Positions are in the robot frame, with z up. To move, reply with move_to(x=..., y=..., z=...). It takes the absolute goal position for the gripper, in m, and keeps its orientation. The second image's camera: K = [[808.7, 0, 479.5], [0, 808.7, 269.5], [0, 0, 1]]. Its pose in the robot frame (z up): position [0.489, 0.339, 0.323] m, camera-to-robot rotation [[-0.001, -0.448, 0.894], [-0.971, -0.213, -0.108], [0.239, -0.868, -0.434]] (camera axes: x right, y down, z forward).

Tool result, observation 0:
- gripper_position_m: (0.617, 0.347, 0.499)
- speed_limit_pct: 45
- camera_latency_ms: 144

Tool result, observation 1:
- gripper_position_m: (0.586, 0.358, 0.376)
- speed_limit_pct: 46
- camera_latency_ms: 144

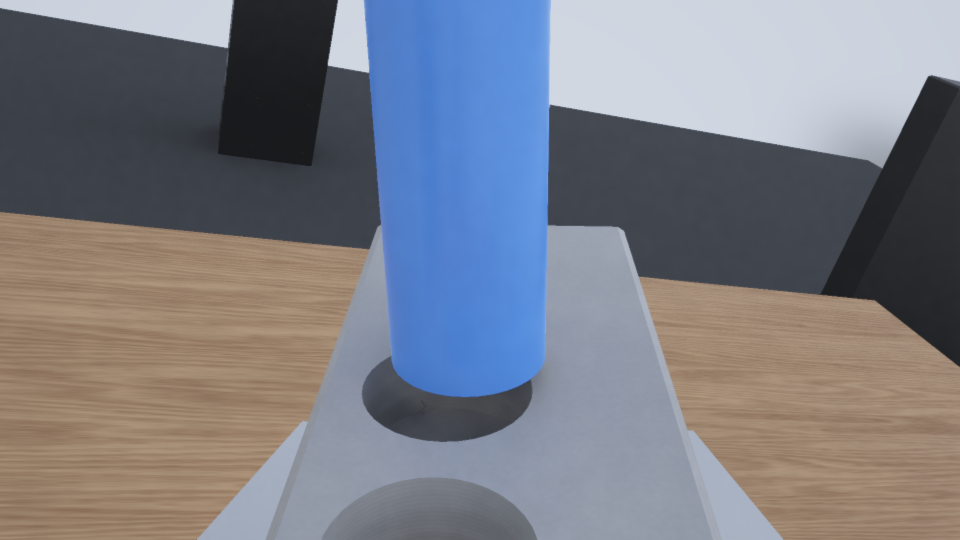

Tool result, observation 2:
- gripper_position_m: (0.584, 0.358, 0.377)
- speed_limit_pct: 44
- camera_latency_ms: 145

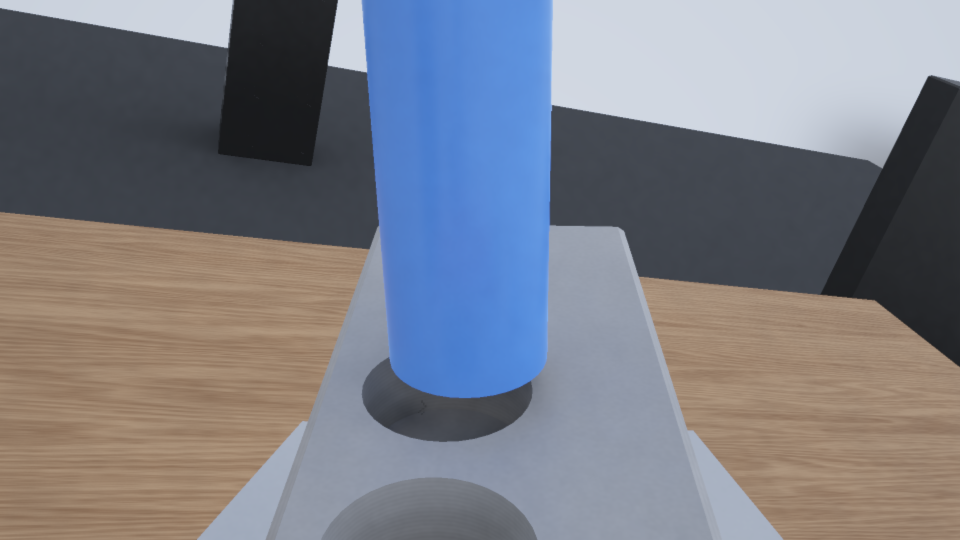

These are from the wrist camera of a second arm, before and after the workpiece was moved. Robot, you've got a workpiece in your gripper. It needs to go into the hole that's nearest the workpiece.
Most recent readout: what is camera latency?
145 ms
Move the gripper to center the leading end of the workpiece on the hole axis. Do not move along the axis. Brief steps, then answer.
Now at (0.584, 0.358, 0.377)
Move by (-0.002, 0.003, -0.001)
x: 0.584 - 0.002 = 0.582
y: 0.358 + 0.003 = 0.361
z: 0.377 - 0.001 = 0.376
Answer: move_to(x=0.582, y=0.361, z=0.376)
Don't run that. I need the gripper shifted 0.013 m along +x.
move_to(x=0.597, y=0.358, z=0.377)
